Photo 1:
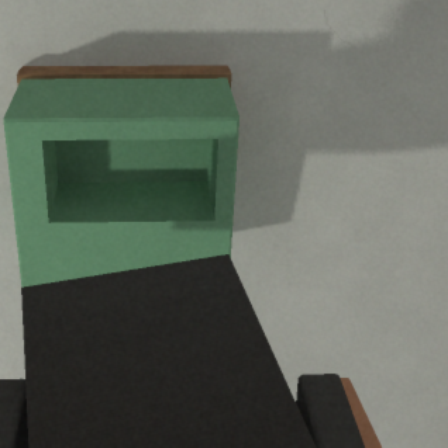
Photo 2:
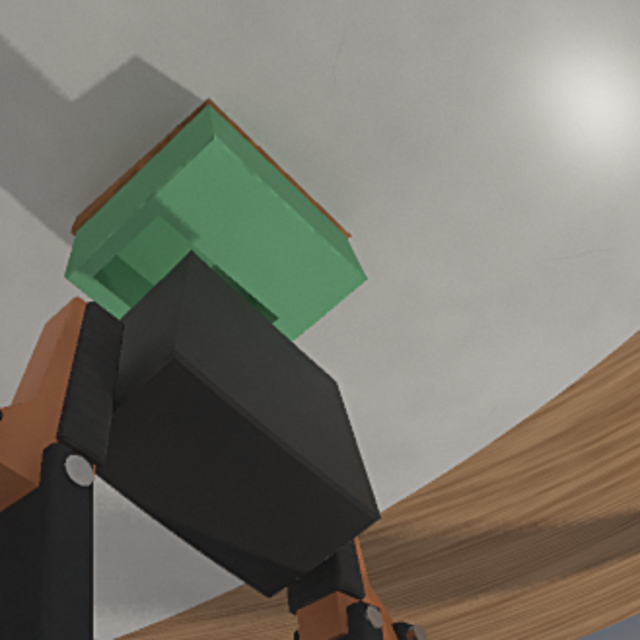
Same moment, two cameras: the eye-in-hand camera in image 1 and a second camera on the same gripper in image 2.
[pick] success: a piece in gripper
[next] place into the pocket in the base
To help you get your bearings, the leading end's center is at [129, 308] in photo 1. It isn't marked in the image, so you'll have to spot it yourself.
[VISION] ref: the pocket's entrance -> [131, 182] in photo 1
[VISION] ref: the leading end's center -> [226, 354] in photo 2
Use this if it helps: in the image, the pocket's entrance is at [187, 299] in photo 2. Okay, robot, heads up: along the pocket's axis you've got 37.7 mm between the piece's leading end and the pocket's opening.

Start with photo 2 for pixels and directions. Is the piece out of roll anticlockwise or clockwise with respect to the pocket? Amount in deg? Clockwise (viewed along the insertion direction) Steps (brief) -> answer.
Across its leading end, its midline runs from [154, 290] to [294, 412]
Matched to the pocket, that would run from [155, 288] to [293, 413]
So it's rolled about 1° anticlockwise
=> Anticlockwise, 1°

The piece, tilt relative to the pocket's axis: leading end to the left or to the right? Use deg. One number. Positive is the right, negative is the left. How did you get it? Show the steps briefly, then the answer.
Leading end at [226, 354]
50 mm back along its center line: [226, 478]
If it were straight, that would be at [246, 521]
The difference has a component of 16.9 px to the left
At about 6.01 px/mm, that's 16.9 / 6.01 = 2.8 mm
Its tail end leans asin(2.8 / 50) = 3° that way, so its leading end points to the right
=> +3

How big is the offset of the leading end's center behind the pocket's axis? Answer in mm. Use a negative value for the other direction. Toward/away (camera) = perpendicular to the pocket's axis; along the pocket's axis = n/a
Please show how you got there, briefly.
Photo 2: leading end at [226, 354], pocket at [187, 299]
Photo 1: leading end at [129, 308], pocket at [131, 182]
Let g be the gap along the axis, d the offset away from photo 2's camera, and s the offset to the right in photo 2
s ≈ 8.7 mm
In photo 2 it looks 13.3 mm out along the axis: 0.53 g + 0.85 d - 0.04 s = 13.3
In photo 1 it looks 29.3 mm out along the axis: 0.52 g - 0.54 d + 0.66 s = 29.3
Solving: g = 37.6 mm, d = -7.4 mm
=> -7.4

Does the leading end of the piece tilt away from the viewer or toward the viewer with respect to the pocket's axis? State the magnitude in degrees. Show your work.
Leading end at [226, 354]
50 mm back along its center line: [226, 478]
If it were straight, that would be at [246, 521]
The difference has a component of 39.1 px toward the viewer
At about 3.75 px/mm, that's 39.1 / 3.75 = 10.4 mm
Its tail end leans asin(10.4 / 50) = 12° that way, so its leading end points away from the viewer
=> Away, 12°
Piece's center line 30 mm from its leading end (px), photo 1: [156, 424]
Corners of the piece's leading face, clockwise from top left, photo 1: [24, 286], [224, 254], [219, 326], [35, 360]
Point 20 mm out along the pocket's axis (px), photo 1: [130, 223]
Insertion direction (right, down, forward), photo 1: [-0.03, -0.42, 0.91]
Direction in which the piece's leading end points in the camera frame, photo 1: [-0.23, -0.50, 0.84]
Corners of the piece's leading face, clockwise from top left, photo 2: [118, 324], [191, 253], [331, 380], [257, 443]
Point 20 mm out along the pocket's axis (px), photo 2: [189, 339]
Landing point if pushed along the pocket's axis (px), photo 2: [217, 274]
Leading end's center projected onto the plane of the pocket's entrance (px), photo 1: [131, 216]

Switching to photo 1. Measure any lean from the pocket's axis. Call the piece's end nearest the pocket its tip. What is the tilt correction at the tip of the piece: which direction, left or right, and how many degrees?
Right, 11°

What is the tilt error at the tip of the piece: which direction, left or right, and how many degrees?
Left, 11°
